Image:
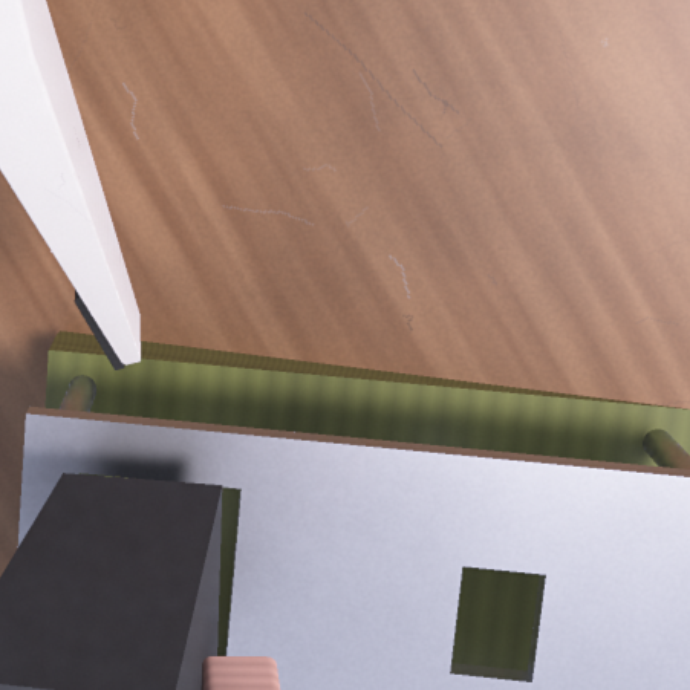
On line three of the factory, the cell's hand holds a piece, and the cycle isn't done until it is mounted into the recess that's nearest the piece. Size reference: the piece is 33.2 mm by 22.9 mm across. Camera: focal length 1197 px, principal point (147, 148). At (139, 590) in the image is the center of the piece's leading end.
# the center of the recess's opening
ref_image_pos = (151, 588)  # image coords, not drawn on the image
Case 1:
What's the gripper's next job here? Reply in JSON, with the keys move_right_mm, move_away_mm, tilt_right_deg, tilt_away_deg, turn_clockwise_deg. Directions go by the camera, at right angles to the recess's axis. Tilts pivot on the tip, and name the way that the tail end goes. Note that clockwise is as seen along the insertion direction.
{"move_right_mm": 1.7, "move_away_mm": 5.8, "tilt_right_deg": 5, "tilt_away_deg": 2, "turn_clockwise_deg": 3}
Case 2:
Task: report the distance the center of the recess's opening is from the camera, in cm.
19.7 cm
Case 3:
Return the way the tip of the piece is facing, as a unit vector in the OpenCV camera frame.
[0.15, -0.09, 0.99]
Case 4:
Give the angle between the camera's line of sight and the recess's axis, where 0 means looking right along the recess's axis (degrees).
28 degrees
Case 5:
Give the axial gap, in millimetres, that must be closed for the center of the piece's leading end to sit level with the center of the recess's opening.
11.9 mm
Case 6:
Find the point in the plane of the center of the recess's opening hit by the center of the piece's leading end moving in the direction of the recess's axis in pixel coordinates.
(145, 551)
